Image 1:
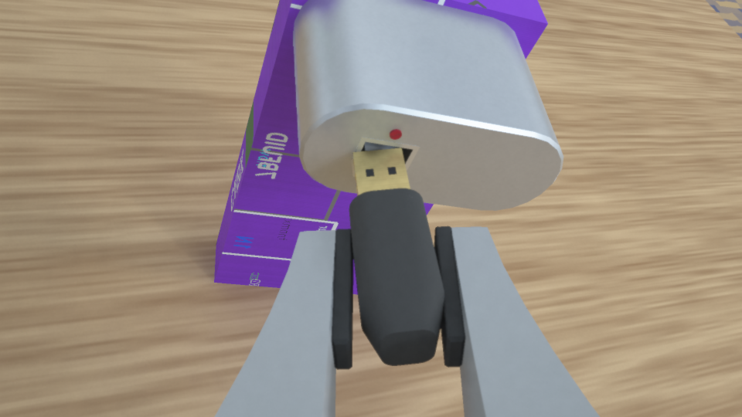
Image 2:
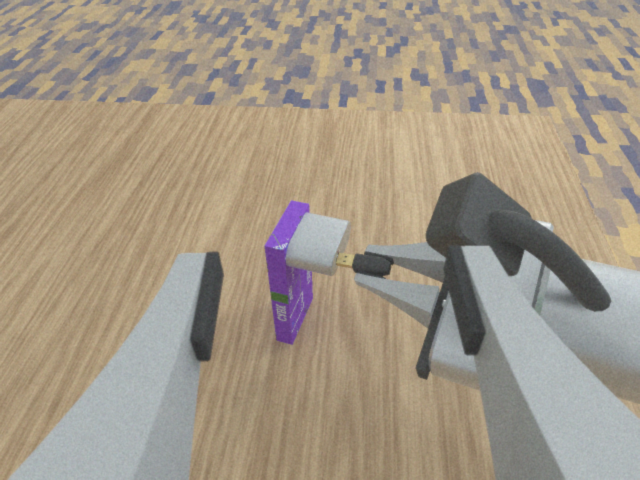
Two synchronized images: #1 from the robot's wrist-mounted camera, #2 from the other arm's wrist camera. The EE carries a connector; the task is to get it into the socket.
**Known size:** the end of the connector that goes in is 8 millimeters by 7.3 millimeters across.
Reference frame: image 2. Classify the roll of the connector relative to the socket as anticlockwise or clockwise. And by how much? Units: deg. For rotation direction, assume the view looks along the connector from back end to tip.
anticlockwise, 20°
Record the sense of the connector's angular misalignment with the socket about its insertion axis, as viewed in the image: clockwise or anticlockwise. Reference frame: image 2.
anticlockwise
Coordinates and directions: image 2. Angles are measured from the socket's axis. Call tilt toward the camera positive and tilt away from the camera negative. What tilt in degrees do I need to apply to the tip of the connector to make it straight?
+7°
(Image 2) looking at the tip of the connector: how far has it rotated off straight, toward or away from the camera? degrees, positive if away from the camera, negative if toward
+7°
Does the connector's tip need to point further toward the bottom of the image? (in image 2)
No
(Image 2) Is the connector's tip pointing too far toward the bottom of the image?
Yes
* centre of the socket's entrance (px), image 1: (381, 161)
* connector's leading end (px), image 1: (377, 165)
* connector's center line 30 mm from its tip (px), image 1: (401, 309)
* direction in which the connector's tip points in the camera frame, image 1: [-0.10, -0.69, 0.71]
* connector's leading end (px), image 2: (338, 260)
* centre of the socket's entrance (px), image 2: (337, 258)
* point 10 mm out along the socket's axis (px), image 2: (351, 261)
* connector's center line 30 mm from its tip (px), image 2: (380, 267)
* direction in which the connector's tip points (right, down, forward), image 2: [-0.92, -0.14, 0.36]
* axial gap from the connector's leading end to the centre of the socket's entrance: 1 mm
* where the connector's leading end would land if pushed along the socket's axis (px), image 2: (337, 259)
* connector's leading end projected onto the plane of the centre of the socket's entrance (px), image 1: (377, 163)
